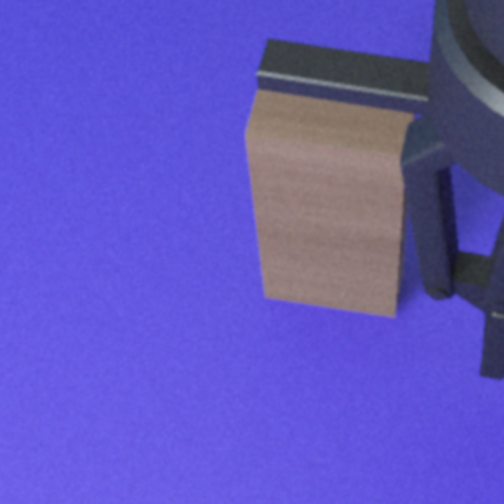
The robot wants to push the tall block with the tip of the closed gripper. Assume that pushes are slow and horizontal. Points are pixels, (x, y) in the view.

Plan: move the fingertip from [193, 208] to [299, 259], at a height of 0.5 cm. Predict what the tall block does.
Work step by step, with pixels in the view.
In the view, it goes mostly right.
The center of mass is at [332, 209]. Projected to the push's height, it's at [334, 276].
The push's line passes through the center of mass.
Pushing right, through the center of mass, slides it with almost no turn.
Answer: It slides along with almost no turn.
